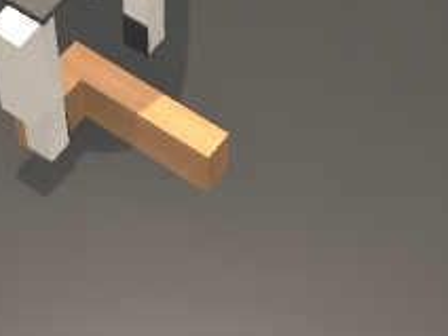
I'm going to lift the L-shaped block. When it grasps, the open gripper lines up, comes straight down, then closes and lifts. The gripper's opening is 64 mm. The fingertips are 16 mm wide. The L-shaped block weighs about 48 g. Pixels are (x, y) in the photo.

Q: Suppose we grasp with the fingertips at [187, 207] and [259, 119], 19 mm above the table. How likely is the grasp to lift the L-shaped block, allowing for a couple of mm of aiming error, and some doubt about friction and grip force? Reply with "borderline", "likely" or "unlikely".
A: likely
